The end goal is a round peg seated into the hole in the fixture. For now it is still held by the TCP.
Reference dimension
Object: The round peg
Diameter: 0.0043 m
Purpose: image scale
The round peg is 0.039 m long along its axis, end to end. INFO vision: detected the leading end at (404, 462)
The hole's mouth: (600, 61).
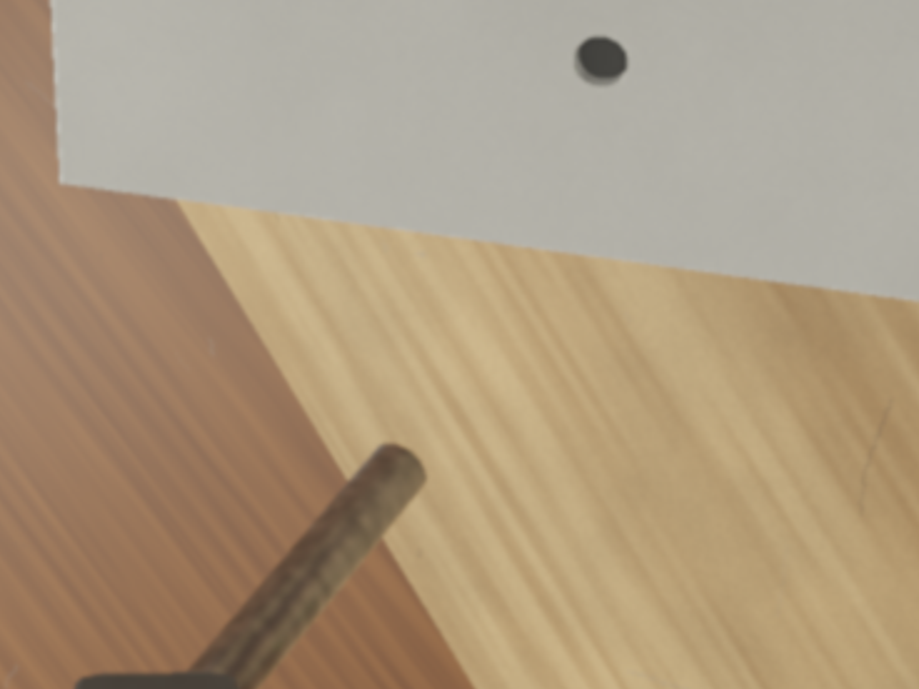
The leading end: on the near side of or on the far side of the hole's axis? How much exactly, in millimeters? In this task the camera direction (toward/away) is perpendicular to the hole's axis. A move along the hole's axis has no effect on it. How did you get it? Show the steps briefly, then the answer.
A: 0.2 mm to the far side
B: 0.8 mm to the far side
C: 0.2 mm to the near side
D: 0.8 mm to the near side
Leading end at (404, 462), hole at (600, 61)
Gap along the axis ≈ 79.0 mm
Pushed straight in, it lands at (597, 68)
Its miss has a component of 7.3 px to the far side
Scale that way ≈ 9.13 px/mm
Offset = 7.3 / 9.13 = 0.8 mm
=> B

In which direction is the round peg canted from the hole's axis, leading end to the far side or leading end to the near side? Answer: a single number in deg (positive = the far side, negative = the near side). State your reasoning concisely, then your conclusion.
Leading end at (404, 462)
20 mm back along its center line: (247, 650)
If it were straight, that would be at (323, 625)
The difference has a component of 69.3 px to the far side
At about 12.09 px/mm, that's 69.3 / 12.09 = 5.7 mm
Its tail end leans asin(5.7 / 20) = 17° that way, so its leading end points to the near side
=> -17

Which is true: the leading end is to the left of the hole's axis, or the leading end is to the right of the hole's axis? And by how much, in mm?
0.0 mm

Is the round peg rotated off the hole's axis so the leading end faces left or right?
Right

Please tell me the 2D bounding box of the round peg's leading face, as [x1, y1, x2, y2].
[384, 444, 423, 479]

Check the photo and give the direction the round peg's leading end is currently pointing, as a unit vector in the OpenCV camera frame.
[0.57, -0.55, 0.61]

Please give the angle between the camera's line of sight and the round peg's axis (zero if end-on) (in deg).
52°
